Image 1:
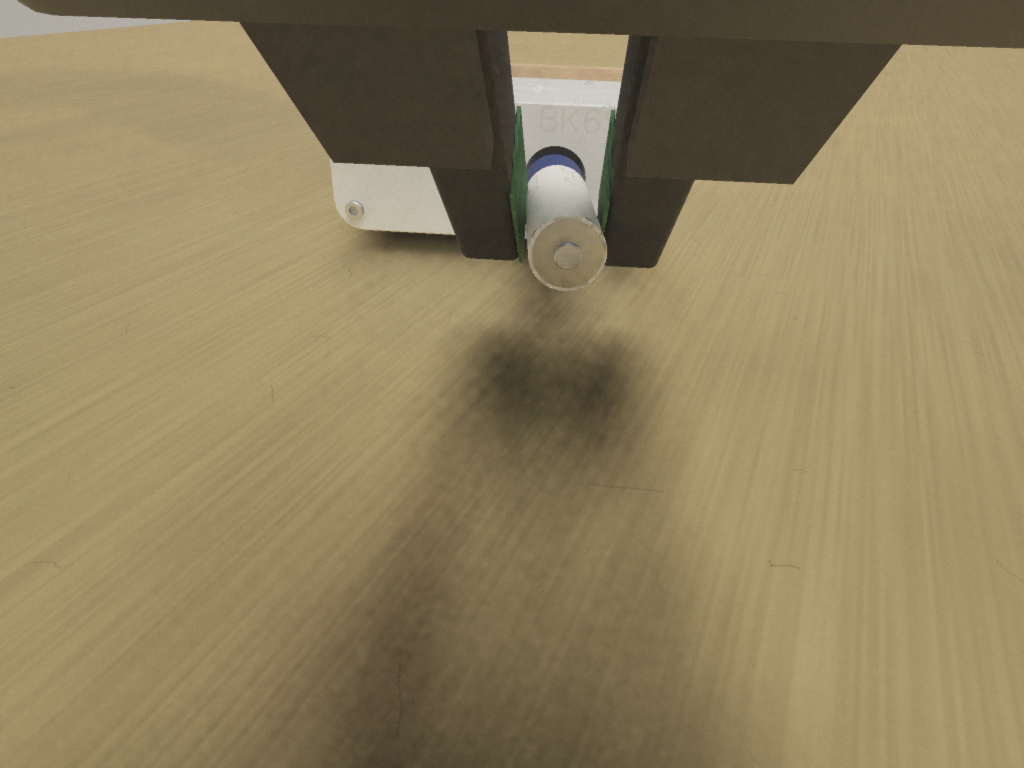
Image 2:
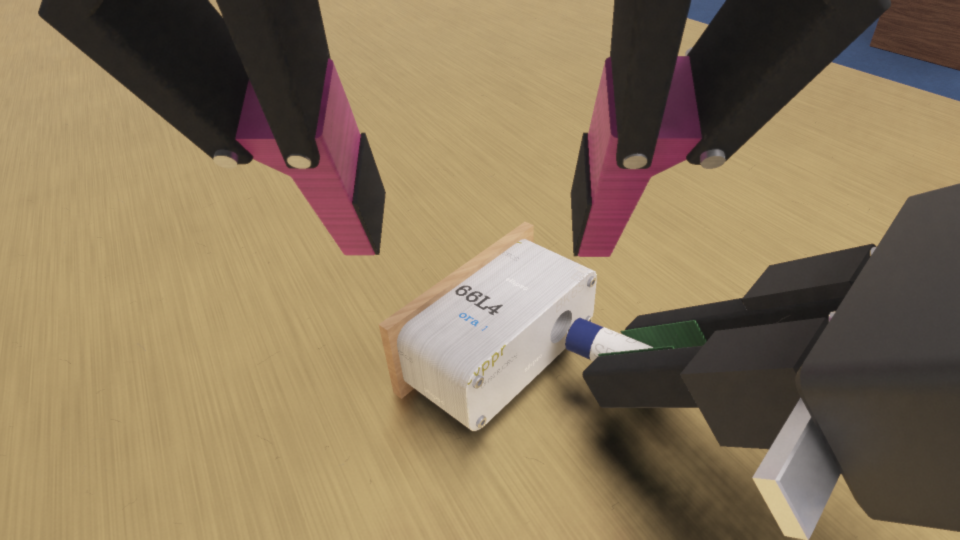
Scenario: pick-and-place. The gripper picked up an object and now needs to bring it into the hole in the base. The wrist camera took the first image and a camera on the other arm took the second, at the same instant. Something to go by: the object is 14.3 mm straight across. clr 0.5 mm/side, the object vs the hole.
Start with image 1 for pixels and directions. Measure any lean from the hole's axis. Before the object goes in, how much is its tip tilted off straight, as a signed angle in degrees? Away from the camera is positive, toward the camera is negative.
+2°

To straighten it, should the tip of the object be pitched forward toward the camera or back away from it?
The tip should be pitched forward toward the camera.

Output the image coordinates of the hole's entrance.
[554, 177]

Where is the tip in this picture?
[553, 184]

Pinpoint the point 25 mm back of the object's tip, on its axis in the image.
[559, 214]

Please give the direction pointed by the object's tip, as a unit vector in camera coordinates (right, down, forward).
[0.00, -0.49, 0.87]

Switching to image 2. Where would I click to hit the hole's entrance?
[561, 326]

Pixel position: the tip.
[573, 333]

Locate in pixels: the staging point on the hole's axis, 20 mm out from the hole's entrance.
[602, 349]

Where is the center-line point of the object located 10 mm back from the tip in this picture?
[595, 342]

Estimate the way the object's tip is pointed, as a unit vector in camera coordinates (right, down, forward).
[-0.80, -0.32, 0.51]

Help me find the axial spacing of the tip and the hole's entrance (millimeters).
6.0

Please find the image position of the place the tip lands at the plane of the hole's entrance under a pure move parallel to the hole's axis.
[561, 326]

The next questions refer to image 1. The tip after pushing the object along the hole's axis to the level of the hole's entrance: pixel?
[554, 177]
